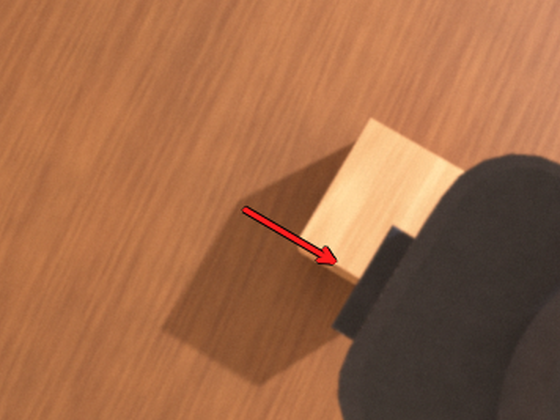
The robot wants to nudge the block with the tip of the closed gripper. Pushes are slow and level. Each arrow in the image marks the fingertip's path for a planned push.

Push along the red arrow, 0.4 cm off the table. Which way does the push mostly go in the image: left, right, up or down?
right

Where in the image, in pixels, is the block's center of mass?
(379, 212)

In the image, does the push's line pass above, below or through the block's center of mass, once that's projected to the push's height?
Below it

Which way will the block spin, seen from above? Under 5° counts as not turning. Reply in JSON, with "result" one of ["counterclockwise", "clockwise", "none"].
{"result": "counterclockwise"}
